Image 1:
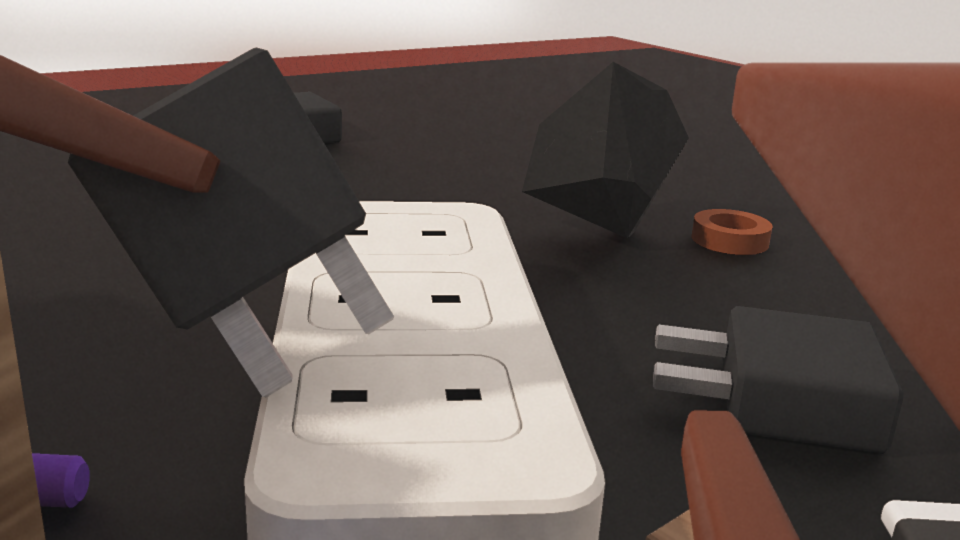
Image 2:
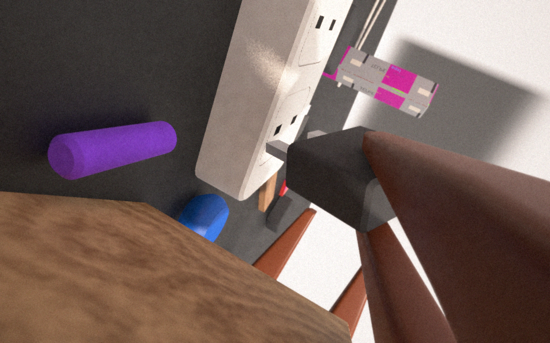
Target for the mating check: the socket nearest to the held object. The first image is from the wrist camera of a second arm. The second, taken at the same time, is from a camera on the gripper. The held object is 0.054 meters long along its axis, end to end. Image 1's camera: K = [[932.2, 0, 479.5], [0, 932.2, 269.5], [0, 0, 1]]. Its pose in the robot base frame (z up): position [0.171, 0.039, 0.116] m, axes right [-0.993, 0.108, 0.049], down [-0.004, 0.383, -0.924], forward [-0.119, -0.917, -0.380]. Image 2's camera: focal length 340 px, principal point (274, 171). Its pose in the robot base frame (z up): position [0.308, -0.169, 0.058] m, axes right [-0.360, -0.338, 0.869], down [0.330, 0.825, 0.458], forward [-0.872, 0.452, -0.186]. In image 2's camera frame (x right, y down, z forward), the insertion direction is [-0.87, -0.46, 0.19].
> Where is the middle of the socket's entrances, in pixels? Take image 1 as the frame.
(406, 395)
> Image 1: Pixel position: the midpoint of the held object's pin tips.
(330, 356)
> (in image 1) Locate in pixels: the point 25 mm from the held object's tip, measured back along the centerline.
(258, 243)
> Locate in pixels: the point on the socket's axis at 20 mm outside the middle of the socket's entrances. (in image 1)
(408, 300)
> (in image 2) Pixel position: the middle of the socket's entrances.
(286, 124)
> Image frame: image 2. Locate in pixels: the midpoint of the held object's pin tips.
(292, 140)
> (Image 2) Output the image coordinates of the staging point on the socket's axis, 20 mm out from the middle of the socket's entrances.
(325, 144)
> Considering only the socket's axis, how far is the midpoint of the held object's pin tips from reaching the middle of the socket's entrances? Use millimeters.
8.4 mm
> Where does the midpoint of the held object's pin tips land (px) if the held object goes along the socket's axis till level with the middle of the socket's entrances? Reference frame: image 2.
(275, 131)
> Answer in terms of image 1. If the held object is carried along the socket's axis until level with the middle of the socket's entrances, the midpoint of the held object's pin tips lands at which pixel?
(330, 395)
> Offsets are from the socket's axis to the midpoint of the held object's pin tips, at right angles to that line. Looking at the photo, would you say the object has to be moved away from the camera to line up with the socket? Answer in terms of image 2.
Yes
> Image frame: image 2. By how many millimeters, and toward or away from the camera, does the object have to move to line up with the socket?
13.7 mm away from the camera.
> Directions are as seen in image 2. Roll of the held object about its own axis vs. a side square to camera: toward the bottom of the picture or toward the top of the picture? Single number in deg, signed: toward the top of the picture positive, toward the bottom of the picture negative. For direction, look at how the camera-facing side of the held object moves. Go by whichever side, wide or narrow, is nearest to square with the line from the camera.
-29.0
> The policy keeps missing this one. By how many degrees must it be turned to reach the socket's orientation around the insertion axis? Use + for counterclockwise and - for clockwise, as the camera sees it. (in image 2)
-8.8°
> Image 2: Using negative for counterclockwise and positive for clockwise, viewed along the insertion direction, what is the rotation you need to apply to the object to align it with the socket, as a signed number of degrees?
+8.8°
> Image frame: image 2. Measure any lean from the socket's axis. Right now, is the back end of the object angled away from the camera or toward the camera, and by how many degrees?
Toward the camera, 34.7 degrees
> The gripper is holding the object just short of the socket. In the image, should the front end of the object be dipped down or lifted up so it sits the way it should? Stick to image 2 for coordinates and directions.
up
